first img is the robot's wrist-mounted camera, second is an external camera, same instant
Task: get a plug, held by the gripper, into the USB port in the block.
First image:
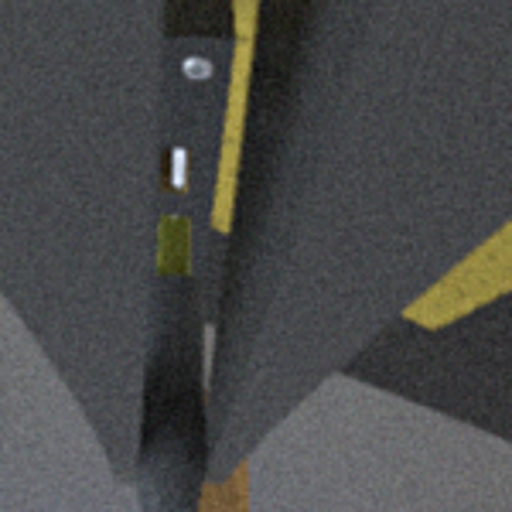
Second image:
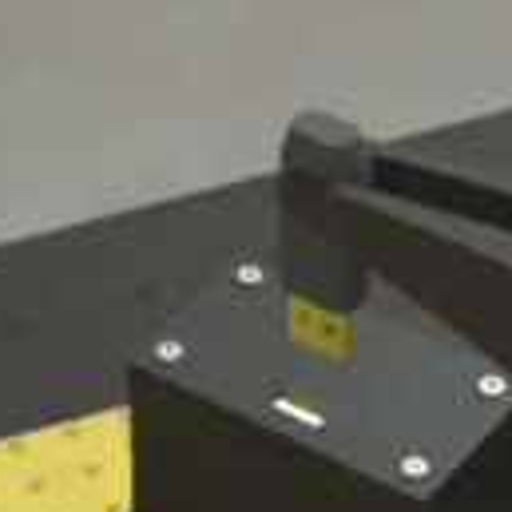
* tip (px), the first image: x=172, y=236
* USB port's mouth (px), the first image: x=174, y=171
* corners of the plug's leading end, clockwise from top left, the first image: x=160, y=214, x=189, y=215, x=184, y=258, x=157, y=257
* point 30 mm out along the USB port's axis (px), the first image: x=176, y=317
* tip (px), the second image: x=323, y=342
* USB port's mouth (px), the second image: x=301, y=406
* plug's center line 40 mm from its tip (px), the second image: x=325, y=164
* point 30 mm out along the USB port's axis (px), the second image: x=302, y=281
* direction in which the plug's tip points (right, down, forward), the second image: [0.00, 0.79, 0.62]
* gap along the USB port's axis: 17 mm
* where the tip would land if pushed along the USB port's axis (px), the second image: x=322, y=413
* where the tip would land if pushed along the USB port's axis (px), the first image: x=171, y=155
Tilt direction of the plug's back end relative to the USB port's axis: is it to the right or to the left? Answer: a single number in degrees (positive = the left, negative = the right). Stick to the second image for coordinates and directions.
0
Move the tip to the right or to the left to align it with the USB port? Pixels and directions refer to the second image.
left
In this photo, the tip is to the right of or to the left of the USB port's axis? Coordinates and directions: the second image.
right
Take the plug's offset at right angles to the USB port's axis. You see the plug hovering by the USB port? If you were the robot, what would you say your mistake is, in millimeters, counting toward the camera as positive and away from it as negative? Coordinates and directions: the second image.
+2 mm
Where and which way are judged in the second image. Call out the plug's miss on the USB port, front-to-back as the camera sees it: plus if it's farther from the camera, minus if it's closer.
-2 mm
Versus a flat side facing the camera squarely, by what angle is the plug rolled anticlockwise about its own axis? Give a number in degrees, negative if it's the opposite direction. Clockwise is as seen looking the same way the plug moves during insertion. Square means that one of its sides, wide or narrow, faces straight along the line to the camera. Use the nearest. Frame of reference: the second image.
-34
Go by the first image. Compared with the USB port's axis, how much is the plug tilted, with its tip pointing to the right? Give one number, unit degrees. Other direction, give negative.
1
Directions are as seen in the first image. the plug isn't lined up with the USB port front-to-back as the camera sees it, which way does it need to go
back, away from the camera
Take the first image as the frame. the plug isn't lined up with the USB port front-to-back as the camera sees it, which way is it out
forward, toward the camera
